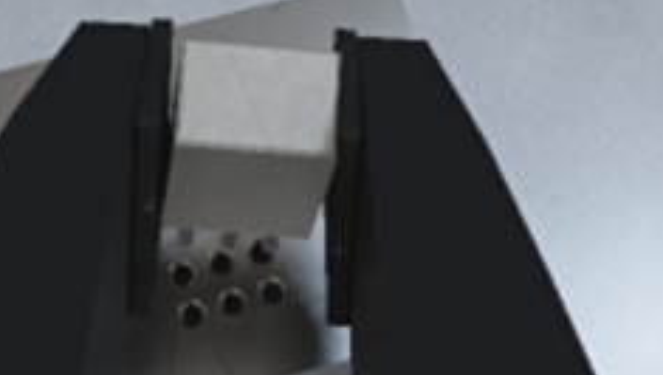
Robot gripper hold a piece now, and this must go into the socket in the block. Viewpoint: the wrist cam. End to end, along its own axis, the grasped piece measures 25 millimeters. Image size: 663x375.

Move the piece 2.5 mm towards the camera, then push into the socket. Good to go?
No. Swing the piece's top 4° left and 3° towards the camera, pivoting on its lower end. Roll it 19° counterclockwise, as seen from its top. Then make that move, and push it straight in.
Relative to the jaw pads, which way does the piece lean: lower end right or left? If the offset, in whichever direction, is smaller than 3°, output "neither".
Left
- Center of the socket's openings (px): [226, 282]
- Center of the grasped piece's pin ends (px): [228, 220]
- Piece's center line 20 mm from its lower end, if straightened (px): [234, 135]
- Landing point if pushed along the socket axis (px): [226, 253]
